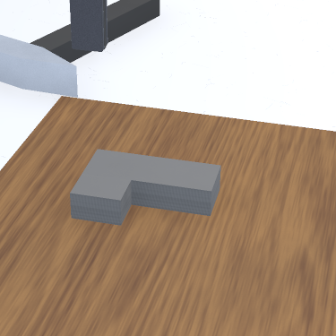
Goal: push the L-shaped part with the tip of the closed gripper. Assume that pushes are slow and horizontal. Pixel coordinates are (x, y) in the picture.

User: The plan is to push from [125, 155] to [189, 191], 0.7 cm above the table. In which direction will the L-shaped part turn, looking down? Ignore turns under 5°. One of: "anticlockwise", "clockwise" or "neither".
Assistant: clockwise

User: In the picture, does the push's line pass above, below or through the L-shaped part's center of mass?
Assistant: Above it

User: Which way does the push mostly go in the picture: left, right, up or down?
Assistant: right
